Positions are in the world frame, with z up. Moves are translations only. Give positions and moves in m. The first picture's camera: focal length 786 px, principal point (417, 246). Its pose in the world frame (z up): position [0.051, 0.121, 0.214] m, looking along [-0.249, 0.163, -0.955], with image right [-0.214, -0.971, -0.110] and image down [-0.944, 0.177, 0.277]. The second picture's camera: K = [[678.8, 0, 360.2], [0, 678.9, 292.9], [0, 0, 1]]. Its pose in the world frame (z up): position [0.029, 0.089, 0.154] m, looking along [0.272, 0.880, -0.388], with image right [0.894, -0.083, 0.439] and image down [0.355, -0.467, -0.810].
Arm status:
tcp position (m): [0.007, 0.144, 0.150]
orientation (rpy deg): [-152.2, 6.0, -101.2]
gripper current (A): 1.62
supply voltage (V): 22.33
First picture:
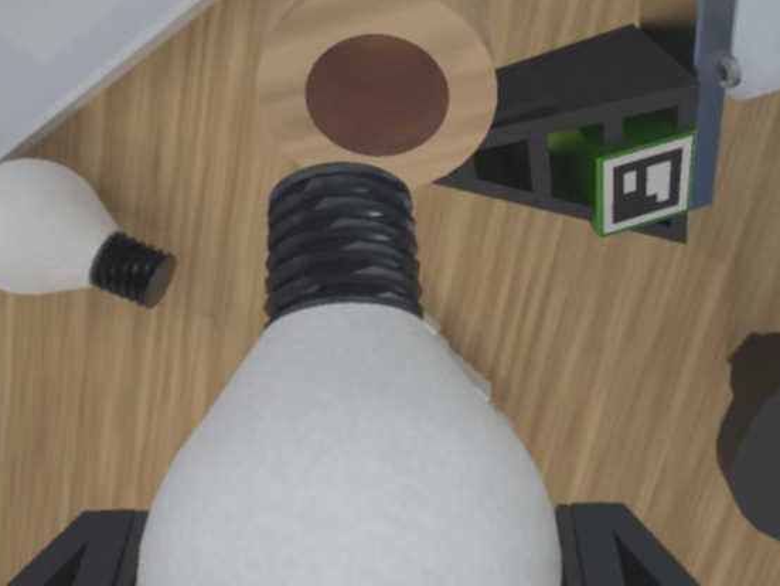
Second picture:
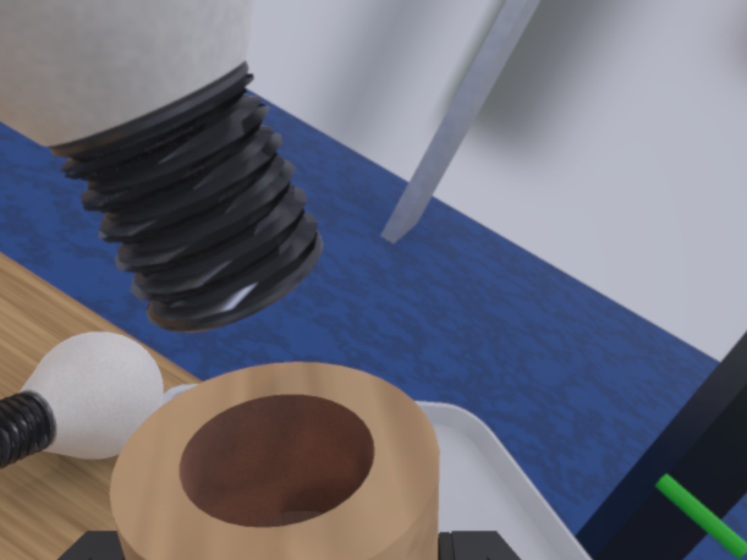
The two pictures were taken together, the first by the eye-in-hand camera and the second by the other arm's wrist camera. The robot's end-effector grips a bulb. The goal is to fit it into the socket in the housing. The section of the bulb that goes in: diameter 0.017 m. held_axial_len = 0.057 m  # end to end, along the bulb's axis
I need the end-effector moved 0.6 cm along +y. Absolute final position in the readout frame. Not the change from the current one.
[0.007, 0.150, 0.150]
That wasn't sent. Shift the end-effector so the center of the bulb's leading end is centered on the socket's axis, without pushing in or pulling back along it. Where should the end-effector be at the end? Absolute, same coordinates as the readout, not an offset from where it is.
[0.009, 0.140, 0.151]
